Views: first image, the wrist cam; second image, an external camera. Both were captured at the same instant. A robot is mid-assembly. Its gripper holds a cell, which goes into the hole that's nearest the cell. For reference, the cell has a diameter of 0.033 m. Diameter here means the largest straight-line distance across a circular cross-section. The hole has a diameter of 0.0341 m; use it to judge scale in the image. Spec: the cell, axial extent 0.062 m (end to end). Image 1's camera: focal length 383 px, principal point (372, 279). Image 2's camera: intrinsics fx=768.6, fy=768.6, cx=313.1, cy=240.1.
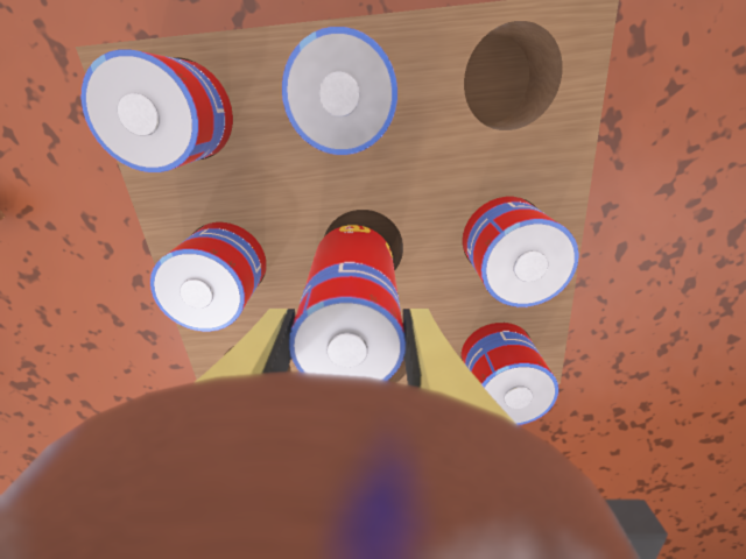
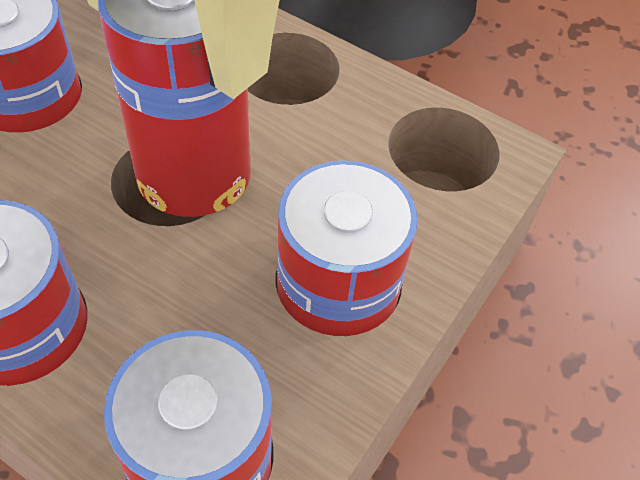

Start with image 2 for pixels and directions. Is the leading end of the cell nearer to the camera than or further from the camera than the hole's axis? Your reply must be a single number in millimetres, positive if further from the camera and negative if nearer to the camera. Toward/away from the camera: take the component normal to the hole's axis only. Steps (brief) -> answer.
Image 2: tip at (193, 172), hole at (170, 178)
Image 1: tip at (353, 262), hole at (362, 249)
Let g be the gap along the axis, d the offset away from image 2's camera, and s the offset to the right in image 2
s ≈ 6.9 mm
In image 2 it looks 0.7 mm out along the axis: 0.64 g + 0.77 d - 0.02 s = 0.7
In image 1 it looks -3.6 mm across the axis (right is positive): 0.83 d - 0.56 s = -3.6
Solving: g = 0.9 mm, d = 0.3 mm
Answer: 0.3
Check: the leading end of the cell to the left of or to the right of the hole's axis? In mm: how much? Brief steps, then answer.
Tip at (193, 172), hole at (170, 178)
Gap along the axis ≈ 0.8 mm
Pushed straight in, it lands at (194, 174)
Its miss has a component of 23.9 px to the right
Scale that way ≈ 3.48 px/mm
Offset = 23.9 / 3.48 = 6.9 mm
Answer: Right, 6.9 mm
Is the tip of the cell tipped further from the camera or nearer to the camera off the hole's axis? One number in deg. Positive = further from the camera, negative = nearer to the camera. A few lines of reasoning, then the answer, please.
If it were straight, the cell would be seen about 40° from end-on
It's seen about 41° from end-on
Its back end leans 41 - 40 = 1° further from the camera, so its tip points nearer to the camera
Answer: -1
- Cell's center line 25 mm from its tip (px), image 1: (351, 289)
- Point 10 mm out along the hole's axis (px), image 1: (362, 258)
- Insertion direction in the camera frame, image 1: [0.00, -0.43, 0.90]
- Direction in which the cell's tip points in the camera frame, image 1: [-0.02, -0.44, 0.90]
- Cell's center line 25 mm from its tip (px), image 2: (186, 110)
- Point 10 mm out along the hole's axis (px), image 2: (166, 156)
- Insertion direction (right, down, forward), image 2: [-0.05, 0.57, 0.82]
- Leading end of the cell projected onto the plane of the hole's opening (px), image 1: (353, 261)
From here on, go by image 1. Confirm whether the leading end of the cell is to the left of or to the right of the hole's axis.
Left
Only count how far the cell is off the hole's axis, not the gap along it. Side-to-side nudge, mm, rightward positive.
3.4 mm
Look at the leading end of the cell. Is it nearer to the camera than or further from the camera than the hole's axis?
Further
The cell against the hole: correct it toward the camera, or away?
toward the camera
